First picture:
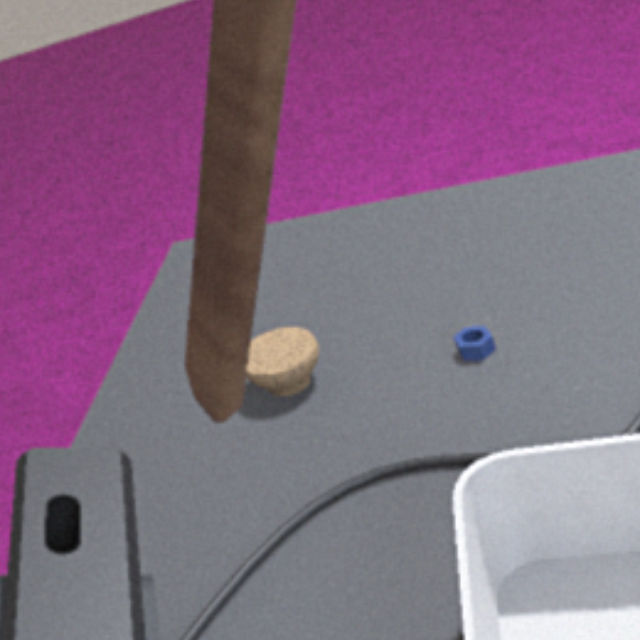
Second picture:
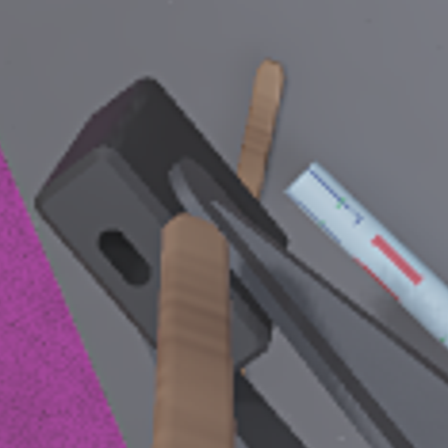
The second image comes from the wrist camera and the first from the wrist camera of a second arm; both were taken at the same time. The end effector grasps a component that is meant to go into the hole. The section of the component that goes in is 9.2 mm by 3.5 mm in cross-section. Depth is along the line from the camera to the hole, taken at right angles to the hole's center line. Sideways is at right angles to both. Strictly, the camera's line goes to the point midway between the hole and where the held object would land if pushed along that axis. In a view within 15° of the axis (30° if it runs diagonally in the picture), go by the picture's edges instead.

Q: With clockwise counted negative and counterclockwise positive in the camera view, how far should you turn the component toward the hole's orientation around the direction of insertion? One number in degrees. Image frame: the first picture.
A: -27.8°
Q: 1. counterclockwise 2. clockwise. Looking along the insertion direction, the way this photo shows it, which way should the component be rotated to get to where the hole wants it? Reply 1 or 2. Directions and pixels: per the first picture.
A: 2
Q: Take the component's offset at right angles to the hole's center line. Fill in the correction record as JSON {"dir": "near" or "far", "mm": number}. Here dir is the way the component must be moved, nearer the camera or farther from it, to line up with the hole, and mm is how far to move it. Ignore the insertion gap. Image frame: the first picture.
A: {"dir": "near", "mm": 2}
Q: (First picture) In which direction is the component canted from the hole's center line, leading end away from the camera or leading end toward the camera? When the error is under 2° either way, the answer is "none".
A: away
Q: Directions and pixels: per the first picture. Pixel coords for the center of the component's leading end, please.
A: x=210, y=406
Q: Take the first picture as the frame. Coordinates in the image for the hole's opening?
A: x=62, y=523
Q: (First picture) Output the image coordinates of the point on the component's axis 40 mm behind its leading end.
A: x=240, y=119
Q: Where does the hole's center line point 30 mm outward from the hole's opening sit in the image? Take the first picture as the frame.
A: x=61, y=317
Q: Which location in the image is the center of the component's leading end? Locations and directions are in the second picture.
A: x=196, y=224
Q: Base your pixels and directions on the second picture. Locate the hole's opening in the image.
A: x=124, y=257
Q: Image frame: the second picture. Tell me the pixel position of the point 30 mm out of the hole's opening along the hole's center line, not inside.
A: x=86, y=341
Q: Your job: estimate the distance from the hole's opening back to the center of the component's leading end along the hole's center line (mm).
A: 17 mm
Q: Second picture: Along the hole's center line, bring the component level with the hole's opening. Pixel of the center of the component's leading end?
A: x=210, y=184
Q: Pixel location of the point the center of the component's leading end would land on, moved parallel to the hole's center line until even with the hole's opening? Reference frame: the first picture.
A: x=202, y=516
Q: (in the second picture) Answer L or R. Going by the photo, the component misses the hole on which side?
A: R
